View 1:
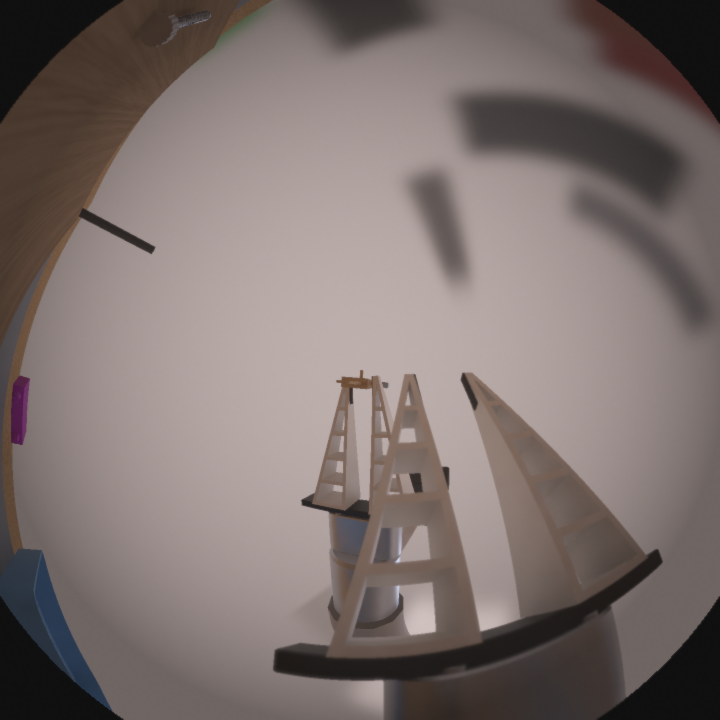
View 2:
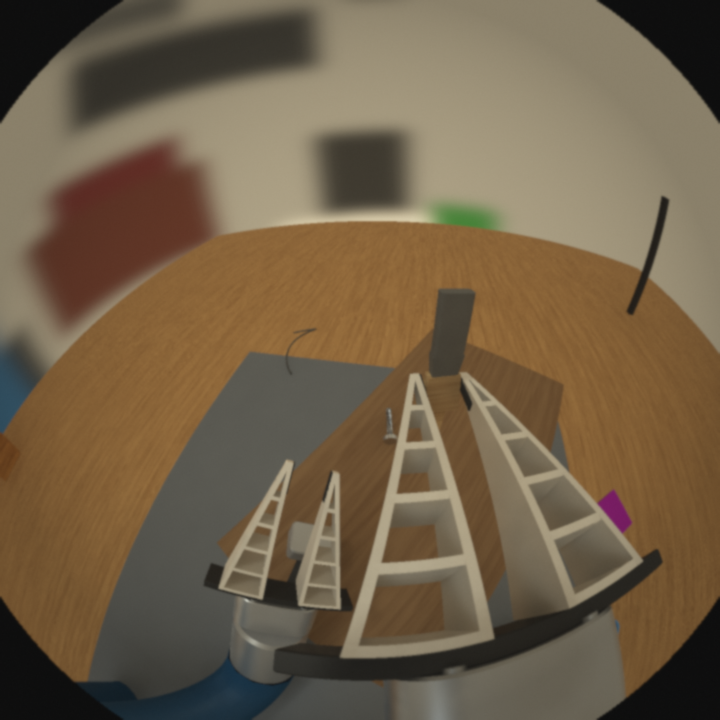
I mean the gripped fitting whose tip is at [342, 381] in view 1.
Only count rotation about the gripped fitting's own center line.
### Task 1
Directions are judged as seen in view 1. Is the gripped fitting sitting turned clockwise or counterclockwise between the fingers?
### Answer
Clockwise
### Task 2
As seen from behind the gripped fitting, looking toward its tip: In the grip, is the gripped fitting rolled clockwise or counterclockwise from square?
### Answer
Counterclockwise
